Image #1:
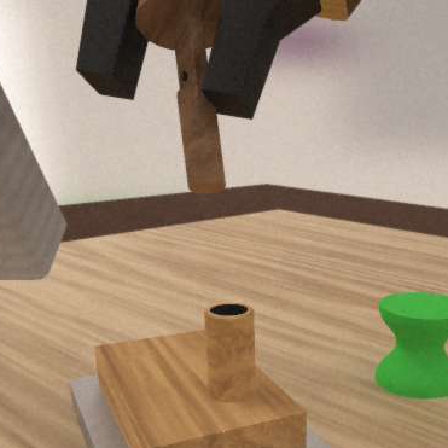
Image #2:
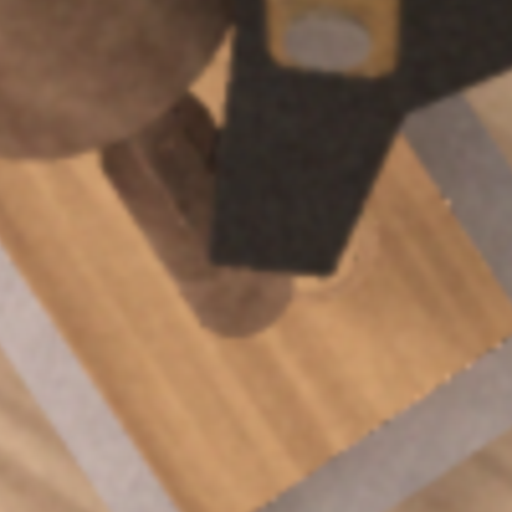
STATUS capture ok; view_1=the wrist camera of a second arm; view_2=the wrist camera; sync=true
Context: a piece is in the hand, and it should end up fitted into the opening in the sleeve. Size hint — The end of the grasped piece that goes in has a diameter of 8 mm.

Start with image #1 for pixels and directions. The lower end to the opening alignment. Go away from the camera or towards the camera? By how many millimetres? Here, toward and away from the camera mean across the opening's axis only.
6.5 mm away
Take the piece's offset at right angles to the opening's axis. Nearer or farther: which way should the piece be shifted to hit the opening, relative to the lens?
Farther
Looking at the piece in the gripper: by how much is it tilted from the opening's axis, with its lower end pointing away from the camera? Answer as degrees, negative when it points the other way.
-27
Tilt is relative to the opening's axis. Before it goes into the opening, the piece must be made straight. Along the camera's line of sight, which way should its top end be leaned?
Toward the camera
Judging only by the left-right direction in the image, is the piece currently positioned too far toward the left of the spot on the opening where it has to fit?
Yes
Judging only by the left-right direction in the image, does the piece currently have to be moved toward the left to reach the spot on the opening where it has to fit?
No
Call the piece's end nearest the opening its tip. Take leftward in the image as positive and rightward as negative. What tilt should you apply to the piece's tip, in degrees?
5°
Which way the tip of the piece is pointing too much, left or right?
It points too much to the right.
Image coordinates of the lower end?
(207, 187)
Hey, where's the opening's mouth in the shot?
(229, 309)
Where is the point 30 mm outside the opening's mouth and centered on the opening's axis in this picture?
(224, 182)
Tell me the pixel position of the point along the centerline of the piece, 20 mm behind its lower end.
(196, 98)
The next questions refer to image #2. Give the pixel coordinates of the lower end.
(244, 291)
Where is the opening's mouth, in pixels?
(299, 222)
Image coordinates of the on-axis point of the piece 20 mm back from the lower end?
(160, 149)
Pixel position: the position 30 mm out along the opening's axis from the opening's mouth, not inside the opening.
(270, 189)
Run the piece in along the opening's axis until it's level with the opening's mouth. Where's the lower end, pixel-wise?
(276, 308)
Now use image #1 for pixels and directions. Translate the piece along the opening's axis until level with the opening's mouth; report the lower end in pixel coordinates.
(213, 318)
